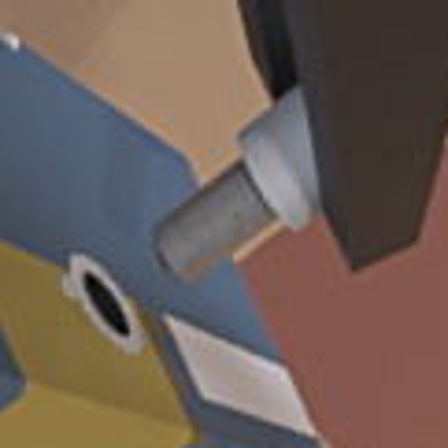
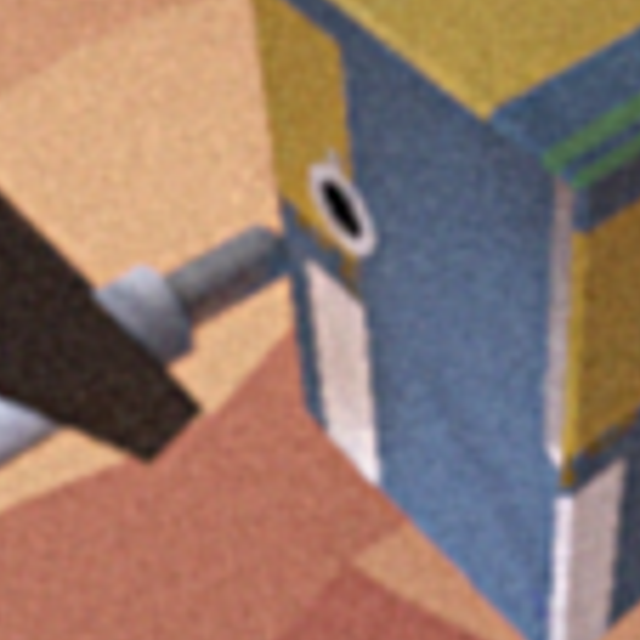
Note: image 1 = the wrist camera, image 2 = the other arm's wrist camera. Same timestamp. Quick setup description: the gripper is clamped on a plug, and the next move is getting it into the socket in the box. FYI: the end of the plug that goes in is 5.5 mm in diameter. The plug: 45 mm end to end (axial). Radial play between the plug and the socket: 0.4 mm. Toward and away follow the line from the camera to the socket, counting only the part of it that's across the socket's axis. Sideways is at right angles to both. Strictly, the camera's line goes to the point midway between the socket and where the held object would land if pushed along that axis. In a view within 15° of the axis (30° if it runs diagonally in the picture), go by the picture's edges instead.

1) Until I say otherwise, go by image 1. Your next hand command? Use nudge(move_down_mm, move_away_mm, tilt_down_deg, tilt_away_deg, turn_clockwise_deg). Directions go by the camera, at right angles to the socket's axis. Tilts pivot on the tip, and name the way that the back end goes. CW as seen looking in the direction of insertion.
nudge(0.0, 0.0, 0, 0, 0)
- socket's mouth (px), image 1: [106, 304]
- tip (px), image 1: [166, 259]
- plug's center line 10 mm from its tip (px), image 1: [259, 189]
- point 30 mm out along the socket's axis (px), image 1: [392, 89]
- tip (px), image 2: [277, 246]
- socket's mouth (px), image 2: [341, 209]
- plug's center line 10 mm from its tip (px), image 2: [177, 303]
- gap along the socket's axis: 6.8 mm
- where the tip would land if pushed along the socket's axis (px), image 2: [341, 209]
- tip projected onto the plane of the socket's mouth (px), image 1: [106, 304]
